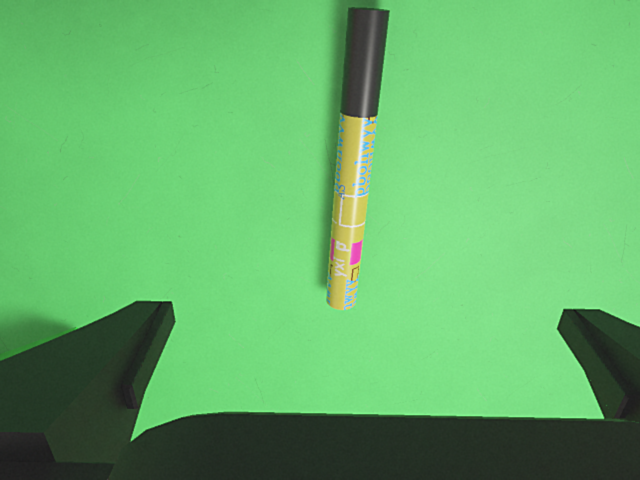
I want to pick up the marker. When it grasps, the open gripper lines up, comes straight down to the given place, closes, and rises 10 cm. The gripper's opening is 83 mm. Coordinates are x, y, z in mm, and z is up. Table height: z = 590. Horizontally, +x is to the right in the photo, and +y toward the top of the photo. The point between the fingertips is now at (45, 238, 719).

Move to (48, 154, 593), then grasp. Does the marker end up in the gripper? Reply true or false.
true

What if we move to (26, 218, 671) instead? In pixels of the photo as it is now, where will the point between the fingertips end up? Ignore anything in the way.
(295, 271)

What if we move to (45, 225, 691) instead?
(356, 288)

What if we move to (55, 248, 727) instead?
(426, 301)

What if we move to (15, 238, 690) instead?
(249, 247)
